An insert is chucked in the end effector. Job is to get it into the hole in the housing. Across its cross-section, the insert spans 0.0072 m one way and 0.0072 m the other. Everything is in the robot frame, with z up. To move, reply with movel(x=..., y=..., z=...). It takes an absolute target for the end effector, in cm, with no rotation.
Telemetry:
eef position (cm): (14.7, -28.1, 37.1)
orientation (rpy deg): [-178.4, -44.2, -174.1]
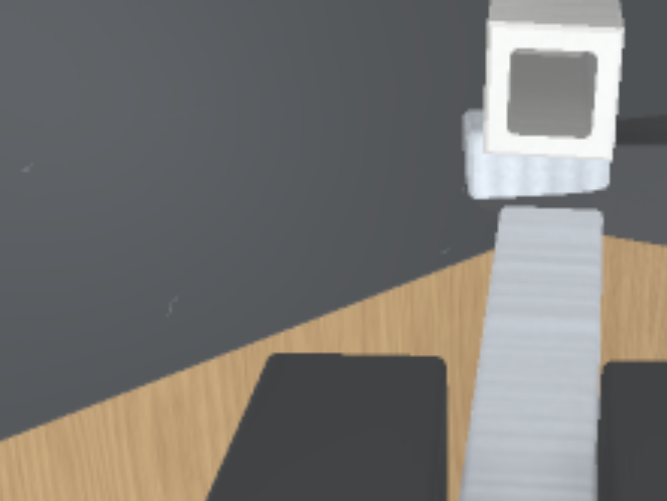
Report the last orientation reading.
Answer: [-178.4, -44.2, -174.1]
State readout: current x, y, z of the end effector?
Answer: (14.7, -28.1, 37.1)
